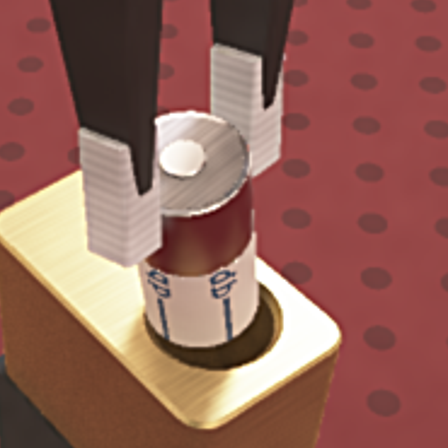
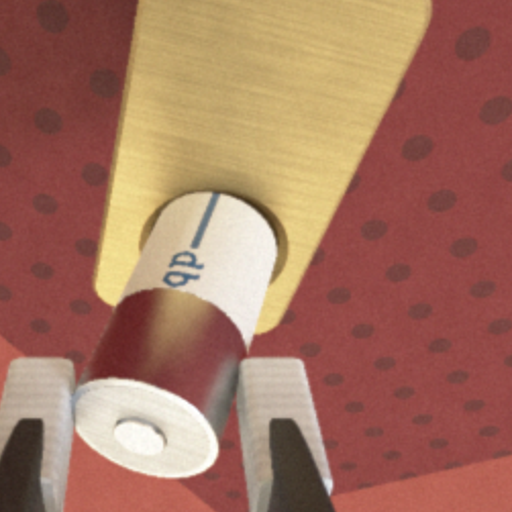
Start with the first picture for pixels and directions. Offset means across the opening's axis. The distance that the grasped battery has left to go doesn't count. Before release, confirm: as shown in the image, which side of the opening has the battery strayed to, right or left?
Left
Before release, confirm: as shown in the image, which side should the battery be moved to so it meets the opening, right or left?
Right
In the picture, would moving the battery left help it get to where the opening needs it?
No
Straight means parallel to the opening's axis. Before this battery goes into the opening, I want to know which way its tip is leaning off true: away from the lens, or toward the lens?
Away from the lens
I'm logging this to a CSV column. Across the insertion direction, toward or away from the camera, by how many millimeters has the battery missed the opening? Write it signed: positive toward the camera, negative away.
-2.5
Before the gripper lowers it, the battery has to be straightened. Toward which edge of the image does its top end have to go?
Right
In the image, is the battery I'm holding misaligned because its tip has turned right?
Yes
